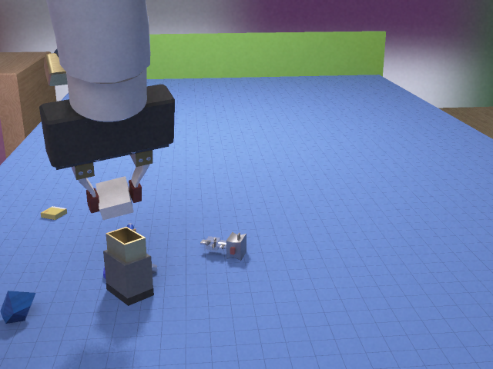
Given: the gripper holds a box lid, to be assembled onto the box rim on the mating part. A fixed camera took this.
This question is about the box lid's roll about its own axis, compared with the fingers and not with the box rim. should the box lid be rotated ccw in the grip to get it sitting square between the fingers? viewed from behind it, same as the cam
yes

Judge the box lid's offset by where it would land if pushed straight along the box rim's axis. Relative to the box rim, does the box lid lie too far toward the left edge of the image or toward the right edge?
It lies too far toward the left edge.

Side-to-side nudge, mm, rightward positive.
6.5 mm

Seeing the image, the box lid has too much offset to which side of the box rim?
The left

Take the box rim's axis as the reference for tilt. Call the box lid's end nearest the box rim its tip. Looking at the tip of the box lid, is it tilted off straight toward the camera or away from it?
Away

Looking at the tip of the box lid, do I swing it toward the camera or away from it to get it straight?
Toward

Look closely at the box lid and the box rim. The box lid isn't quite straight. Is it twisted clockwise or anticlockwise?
clockwise

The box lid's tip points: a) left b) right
b

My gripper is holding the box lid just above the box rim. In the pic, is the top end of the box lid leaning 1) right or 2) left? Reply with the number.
2

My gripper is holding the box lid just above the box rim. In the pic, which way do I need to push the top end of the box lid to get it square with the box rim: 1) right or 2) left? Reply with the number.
1
